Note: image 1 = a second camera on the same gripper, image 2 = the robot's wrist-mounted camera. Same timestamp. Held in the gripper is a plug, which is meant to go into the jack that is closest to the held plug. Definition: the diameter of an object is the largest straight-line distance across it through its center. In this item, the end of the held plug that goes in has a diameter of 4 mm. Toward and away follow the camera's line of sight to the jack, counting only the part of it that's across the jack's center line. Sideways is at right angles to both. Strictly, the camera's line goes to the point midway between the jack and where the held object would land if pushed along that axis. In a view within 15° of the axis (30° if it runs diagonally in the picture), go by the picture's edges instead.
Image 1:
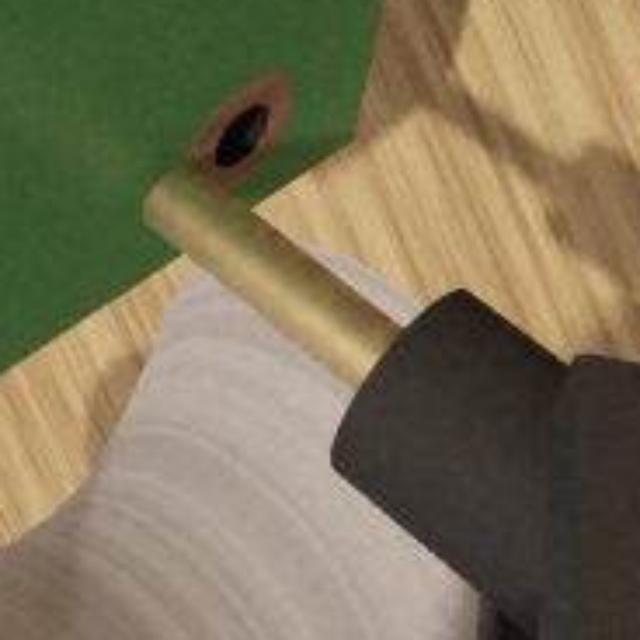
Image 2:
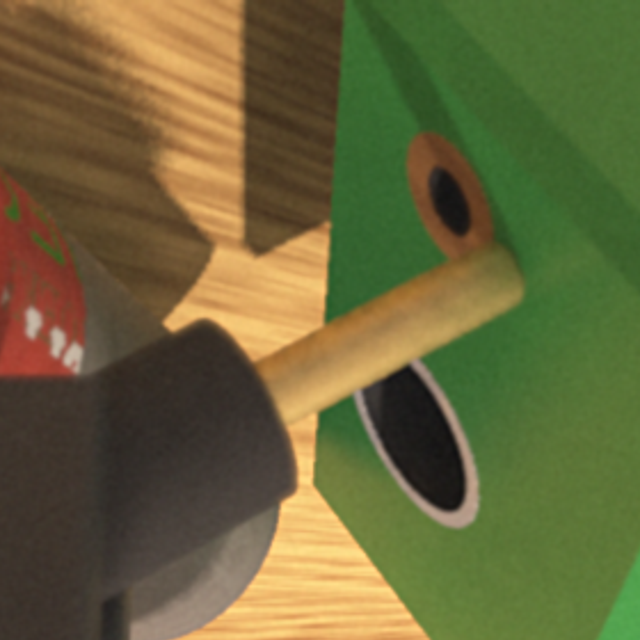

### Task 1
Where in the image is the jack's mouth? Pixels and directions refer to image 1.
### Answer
(242, 135)
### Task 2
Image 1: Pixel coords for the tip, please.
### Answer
(164, 188)
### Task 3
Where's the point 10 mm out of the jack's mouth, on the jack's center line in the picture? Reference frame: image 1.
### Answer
(366, 229)
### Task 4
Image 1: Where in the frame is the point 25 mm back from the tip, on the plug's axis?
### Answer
(510, 463)
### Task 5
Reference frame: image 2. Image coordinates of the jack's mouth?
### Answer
(449, 201)
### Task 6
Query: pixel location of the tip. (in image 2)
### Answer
(509, 268)
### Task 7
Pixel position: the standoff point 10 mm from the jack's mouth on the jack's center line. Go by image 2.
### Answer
(308, 274)
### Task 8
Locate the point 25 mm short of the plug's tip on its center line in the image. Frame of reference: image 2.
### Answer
(133, 467)
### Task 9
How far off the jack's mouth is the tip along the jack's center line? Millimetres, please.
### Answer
0.1 mm
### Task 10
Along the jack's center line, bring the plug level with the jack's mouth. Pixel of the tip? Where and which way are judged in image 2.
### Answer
(511, 267)
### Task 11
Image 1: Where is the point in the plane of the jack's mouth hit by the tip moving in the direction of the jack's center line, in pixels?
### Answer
(162, 187)
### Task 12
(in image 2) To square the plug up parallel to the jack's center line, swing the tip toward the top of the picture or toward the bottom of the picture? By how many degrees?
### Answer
0 degrees
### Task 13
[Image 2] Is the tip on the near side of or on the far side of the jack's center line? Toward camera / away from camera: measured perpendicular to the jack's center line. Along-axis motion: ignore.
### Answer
Near side
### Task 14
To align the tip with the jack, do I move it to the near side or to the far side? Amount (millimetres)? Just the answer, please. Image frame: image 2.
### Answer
Far side, 3.4 mm
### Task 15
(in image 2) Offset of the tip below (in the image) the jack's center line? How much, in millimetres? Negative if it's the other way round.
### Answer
5.0
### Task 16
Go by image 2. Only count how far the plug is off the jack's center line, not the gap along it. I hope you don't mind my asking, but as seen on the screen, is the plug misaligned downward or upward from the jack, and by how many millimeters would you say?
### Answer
Downward, 5.0 mm
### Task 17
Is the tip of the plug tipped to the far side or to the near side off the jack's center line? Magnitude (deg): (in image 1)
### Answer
0 degrees
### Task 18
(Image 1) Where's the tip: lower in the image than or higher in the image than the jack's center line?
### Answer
Lower
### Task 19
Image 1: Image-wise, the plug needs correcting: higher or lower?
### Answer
Higher
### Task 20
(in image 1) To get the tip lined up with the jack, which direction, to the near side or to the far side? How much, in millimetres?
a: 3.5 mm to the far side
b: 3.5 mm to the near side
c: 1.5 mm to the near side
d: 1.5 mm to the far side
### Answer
a
